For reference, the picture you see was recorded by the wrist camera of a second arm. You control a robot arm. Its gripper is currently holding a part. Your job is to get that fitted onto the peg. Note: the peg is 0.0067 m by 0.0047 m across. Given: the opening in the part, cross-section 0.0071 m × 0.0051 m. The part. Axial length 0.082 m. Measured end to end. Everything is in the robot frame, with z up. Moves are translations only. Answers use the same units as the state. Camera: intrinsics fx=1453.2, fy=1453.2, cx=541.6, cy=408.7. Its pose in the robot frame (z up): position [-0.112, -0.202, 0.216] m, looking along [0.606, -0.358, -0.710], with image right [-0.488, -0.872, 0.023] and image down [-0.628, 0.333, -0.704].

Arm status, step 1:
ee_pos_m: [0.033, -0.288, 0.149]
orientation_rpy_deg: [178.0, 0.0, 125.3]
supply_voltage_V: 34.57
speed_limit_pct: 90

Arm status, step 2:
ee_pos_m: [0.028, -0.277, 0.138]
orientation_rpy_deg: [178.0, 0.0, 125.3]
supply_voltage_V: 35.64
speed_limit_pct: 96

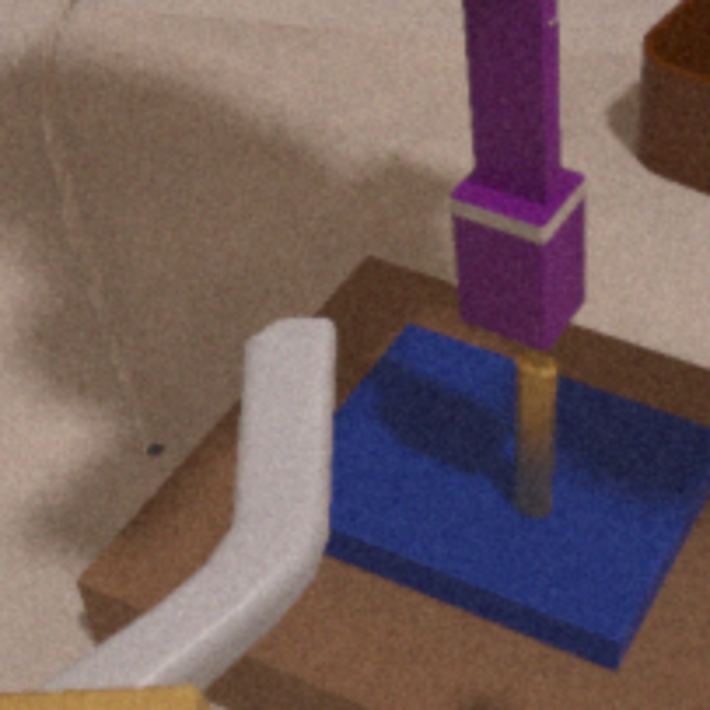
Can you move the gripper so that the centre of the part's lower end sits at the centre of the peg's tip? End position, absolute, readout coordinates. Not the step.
[0.028, -0.279, 0.127]
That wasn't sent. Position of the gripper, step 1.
[0.033, -0.288, 0.149]
